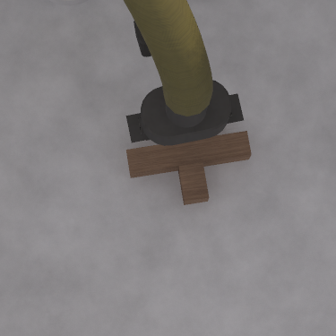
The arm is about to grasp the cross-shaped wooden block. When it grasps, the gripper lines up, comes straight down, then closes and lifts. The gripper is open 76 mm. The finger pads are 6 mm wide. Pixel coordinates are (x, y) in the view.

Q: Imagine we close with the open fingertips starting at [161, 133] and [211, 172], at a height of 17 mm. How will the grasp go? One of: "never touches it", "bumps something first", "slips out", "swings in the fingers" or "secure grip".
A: secure grip
